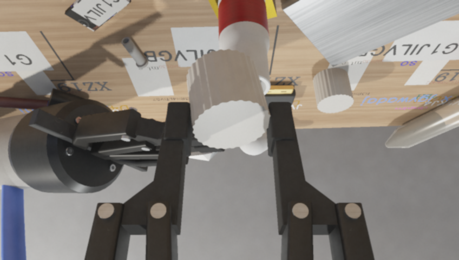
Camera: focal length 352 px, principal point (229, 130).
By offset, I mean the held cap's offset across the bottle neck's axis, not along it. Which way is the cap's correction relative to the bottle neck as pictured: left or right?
Right
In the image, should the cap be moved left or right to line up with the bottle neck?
Right
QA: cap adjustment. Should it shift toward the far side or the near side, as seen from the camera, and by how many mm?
Far side, 16 mm
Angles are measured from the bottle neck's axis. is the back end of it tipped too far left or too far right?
right
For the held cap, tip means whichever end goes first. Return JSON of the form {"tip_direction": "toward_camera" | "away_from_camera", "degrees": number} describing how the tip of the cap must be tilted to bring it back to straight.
{"tip_direction": "toward_camera", "degrees": 8.9}
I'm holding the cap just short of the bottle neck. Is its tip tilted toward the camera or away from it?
Away from the camera.
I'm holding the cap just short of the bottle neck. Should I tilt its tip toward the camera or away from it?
Toward the camera.
